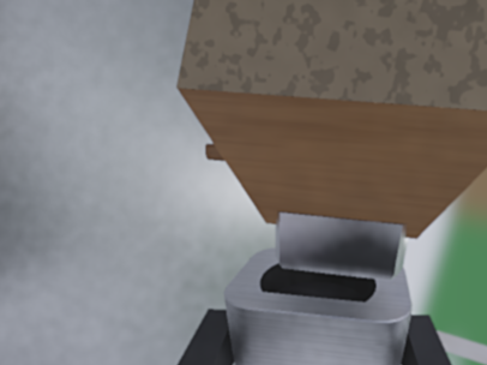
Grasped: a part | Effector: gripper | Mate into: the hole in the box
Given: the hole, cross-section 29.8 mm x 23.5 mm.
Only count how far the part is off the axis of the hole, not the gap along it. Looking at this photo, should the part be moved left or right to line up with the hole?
It should be moved left.
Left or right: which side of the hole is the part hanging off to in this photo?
right
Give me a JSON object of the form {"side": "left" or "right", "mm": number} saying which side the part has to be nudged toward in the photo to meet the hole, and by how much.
{"side": "left", "mm": 4.8}
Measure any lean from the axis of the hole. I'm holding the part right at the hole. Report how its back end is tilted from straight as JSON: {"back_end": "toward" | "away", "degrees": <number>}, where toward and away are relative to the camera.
{"back_end": "away", "degrees": 6}
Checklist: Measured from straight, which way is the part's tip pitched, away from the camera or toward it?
The tip is pitched 6° toward the camera.
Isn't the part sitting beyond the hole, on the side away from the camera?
No
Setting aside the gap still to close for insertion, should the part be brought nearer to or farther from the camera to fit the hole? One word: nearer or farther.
farther
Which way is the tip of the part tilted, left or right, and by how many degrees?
Left, 2 degrees
